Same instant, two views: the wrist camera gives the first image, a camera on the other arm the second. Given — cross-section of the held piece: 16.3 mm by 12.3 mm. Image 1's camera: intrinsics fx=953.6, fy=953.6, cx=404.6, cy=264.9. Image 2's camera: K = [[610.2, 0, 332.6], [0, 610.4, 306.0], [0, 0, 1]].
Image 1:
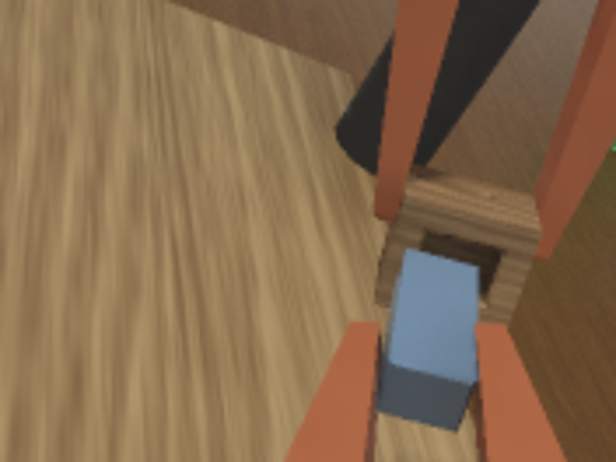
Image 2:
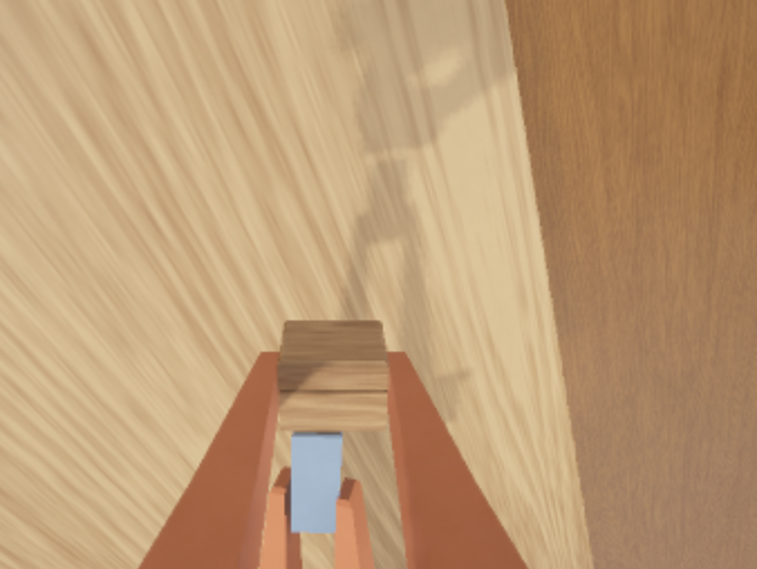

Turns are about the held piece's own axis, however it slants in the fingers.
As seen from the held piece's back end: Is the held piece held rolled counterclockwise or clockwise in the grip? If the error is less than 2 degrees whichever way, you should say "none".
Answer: clockwise
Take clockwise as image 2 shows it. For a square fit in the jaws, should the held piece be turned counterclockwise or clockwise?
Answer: clockwise
